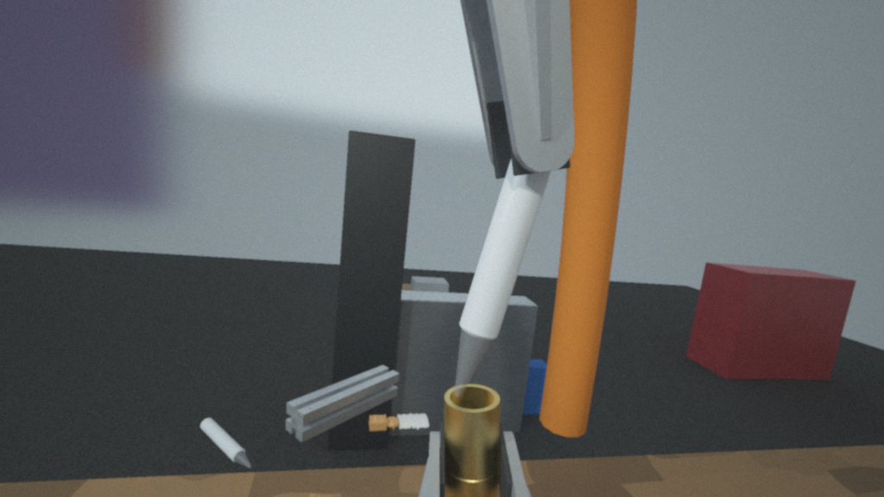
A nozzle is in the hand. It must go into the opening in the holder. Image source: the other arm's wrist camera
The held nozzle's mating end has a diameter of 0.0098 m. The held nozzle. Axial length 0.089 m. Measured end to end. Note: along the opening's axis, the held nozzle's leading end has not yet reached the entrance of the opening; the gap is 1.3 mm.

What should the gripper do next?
Swing the nozzle's rear end 17° to the left and 3° toward the viewer, pivoting on its tip. Move the nozzle 4.4 mm to the right. Then push it straight in.

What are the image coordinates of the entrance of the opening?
(472, 397)

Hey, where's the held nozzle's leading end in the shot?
(457, 395)

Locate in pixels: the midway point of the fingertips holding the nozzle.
(531, 173)

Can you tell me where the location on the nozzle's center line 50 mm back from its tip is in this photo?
(507, 237)

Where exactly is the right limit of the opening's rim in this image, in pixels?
(494, 398)

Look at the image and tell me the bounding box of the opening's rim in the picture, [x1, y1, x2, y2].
[449, 386, 494, 409]

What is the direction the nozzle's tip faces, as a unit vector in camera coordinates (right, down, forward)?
[-0.29, 0.95, 0.11]

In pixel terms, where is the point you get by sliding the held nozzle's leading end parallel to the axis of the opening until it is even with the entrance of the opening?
(457, 399)

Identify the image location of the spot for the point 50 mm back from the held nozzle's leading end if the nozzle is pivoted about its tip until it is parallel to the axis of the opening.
(458, 230)
